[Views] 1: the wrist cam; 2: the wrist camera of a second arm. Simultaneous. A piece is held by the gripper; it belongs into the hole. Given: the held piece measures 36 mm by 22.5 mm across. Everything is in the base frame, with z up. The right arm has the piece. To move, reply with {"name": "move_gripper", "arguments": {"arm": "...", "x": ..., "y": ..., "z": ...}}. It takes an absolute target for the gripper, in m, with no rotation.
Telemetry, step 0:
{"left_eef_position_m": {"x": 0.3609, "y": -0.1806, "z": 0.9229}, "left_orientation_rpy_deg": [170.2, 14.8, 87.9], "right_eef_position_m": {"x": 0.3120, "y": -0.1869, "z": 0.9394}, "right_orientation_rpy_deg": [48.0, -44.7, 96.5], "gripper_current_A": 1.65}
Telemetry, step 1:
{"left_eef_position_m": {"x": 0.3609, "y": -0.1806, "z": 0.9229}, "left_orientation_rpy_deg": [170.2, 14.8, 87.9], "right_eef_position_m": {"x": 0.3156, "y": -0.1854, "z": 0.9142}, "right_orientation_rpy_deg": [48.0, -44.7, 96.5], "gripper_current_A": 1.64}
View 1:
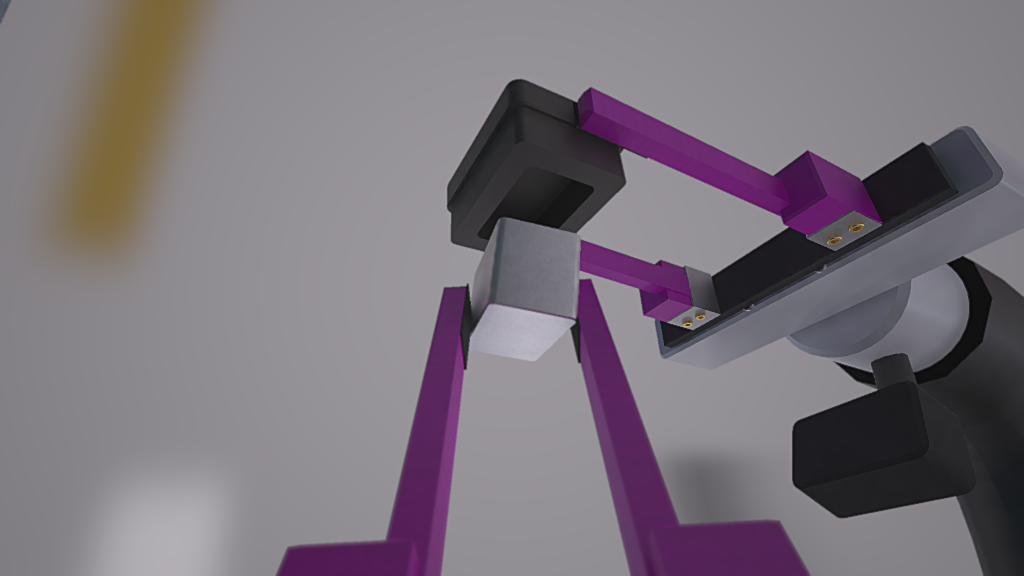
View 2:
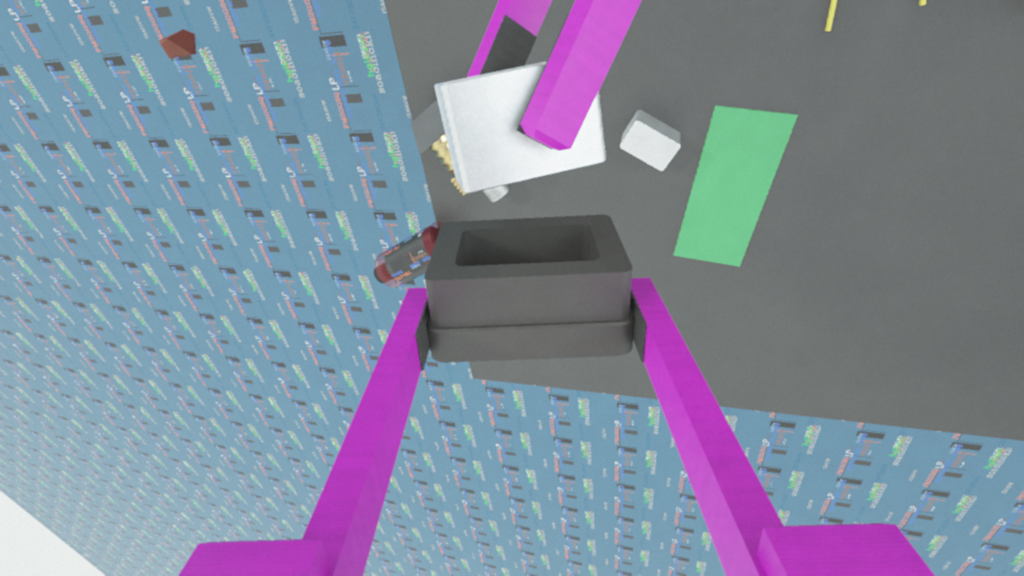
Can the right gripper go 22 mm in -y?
{"name": "move_gripper", "arguments": {"arm": "right", "x": 0.3156, "y": -0.2074, "z": 0.9142}}
